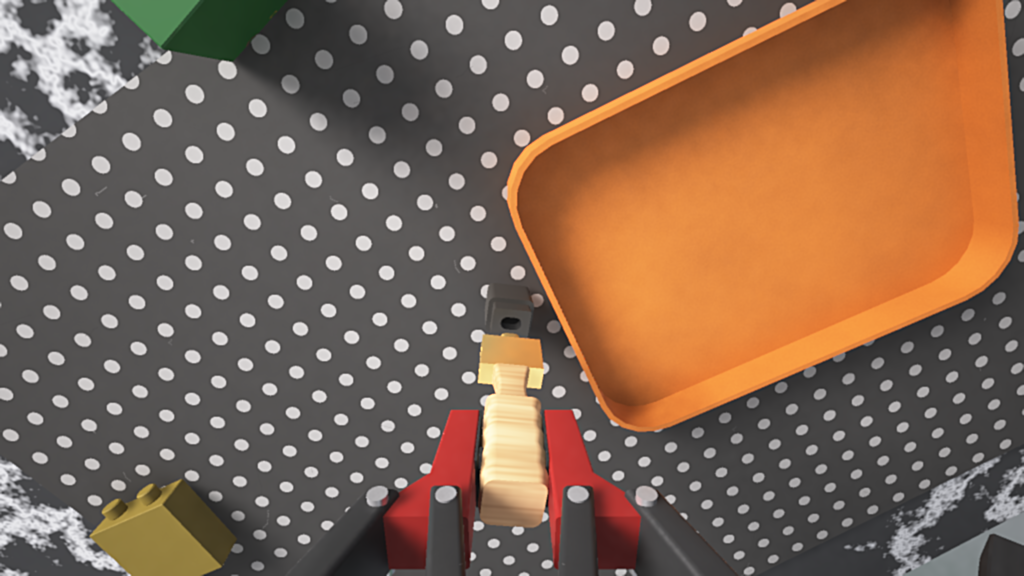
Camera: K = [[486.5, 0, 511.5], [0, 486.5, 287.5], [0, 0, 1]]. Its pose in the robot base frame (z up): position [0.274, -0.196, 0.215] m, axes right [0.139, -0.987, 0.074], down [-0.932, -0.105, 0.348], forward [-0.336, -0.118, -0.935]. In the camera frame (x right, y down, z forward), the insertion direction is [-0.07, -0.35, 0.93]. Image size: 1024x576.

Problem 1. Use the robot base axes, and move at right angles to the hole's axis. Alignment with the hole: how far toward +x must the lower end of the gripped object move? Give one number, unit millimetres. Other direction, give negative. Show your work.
Move to the right ≈ 1.4 mm, along [0.28, -0.96, 0.00]
Move away from the viewer ≈ -0.9 mm, along [-0.96, -0.28, 0.00]
x: 1.4 × 0.28 + -0.9 × -0.96 = 1.3 mm
=> 1.3
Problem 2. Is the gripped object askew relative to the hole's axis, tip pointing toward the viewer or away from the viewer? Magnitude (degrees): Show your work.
Tip at (510, 338)
50 mm back along its center line: (511, 418)
If it were straight, that would be at (521, 411)
The difference has a component of 5.7 px away from the viewer
At about 2.76 px/mm, that's 5.7 / 2.76 = 2.1 mm
Its rear end leans asin(2.1 / 50) = 2° that way, so its tip points toward the viewer
=> 2° toward
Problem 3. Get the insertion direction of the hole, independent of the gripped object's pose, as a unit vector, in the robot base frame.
[0.00, 0.00, -1.00]
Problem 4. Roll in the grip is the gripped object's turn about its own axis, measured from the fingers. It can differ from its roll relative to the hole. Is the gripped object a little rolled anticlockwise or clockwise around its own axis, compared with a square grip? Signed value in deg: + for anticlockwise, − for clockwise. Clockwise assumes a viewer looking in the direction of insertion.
-7
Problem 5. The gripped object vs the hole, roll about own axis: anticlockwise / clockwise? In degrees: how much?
1° anticlockwise
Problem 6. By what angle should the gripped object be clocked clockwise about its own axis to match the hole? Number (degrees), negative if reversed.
1
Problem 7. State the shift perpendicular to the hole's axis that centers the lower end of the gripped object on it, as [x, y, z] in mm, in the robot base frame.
[1.2, -1.1, 0.0]
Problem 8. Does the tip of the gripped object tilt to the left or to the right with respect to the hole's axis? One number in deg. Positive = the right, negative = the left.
4
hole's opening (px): (511, 323)
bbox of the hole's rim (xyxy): [500, 317, 521, 330]
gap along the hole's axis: 11.7 mm
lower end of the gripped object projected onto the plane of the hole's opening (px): (508, 326)
